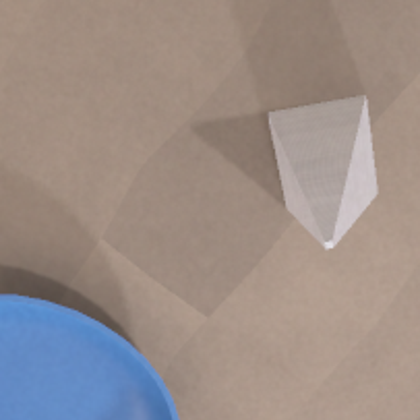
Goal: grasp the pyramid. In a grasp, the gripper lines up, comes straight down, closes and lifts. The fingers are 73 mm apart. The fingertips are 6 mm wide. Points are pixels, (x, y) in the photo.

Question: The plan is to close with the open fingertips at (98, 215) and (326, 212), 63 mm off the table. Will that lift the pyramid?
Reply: No
